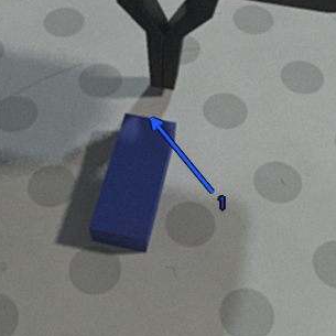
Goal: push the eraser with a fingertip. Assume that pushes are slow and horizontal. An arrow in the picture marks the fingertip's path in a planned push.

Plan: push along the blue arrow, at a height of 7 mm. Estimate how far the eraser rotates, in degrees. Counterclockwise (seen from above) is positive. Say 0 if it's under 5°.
24
